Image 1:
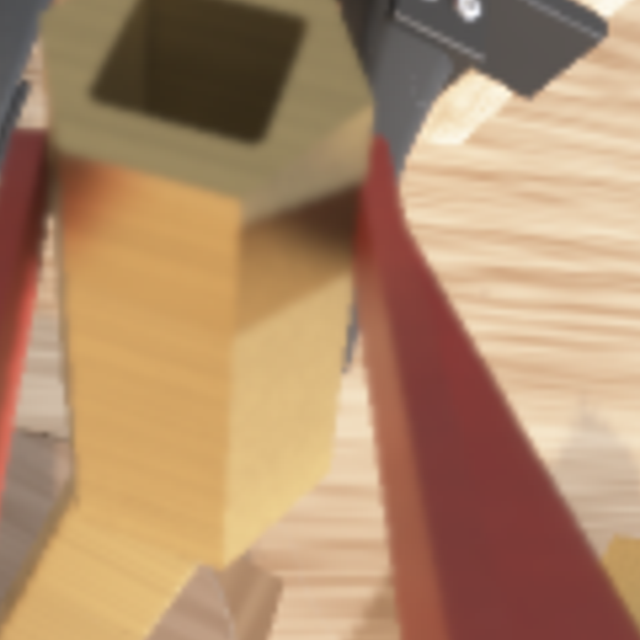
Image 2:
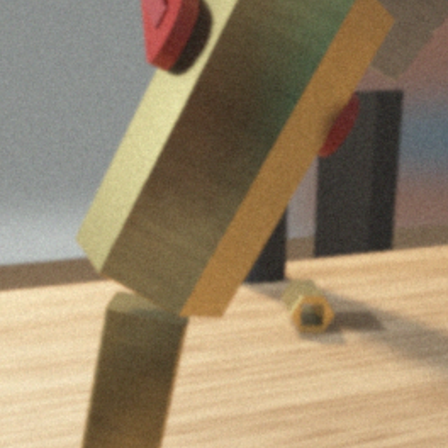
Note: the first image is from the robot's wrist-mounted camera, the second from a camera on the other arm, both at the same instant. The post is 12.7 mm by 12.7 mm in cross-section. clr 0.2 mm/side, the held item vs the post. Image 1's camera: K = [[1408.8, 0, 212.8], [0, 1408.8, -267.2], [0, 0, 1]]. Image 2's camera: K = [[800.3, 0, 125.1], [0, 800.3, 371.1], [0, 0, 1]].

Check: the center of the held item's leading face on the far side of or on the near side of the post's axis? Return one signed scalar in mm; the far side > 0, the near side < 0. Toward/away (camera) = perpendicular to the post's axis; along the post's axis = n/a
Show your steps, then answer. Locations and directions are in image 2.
Image 2: leading end at (147, 279), post at (150, 307)
Image 1: leading end at (193, 427), post at (160, 465)
Let g be the gap along the axis, d the offset away from image 2's camera, and s the offset to the right in image 2
s ≈ -1.2 mm
In image 2 it looks 4.1 mm out along the axis: 0.97 g + 0.25 d = 4.1
In image 1 it looks 4.1 mm out along the axis: 0.47 g - 0.85 d - 0.23 s = 4.1
Solving: g = 4.7 mm, d = -1.9 mm
=> -1.9

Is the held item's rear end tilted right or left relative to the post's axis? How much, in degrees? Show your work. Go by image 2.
Leading end at (147, 279)
30 mm back along its center line: (246, 94)
If it were straight, that would be at (188, 73)
The difference has a component of 61.3 px right
At about 7.13 px/mm, that's 61.3 / 7.13 = 8.6 mm
Its rear end leans asin(8.6 / 30) = 17° that way, so its leading end points left
=> 17° right
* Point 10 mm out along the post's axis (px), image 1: (191, 415)
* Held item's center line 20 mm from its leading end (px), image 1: (196, 290)
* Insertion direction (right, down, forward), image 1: [-0.29, 0.75, 0.60]
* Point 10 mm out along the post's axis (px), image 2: (162, 244)
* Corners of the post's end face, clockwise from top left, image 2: (117, 290), (192, 306), (187, 326), (104, 308)
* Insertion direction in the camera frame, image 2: [-0.18, 0.93, 0.33]
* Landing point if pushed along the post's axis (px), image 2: (142, 308)
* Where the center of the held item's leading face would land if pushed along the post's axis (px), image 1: (178, 450)

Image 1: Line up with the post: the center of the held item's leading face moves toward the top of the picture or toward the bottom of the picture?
Down

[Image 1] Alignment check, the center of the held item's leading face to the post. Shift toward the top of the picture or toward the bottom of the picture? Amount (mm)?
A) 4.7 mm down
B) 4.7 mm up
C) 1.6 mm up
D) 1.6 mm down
D
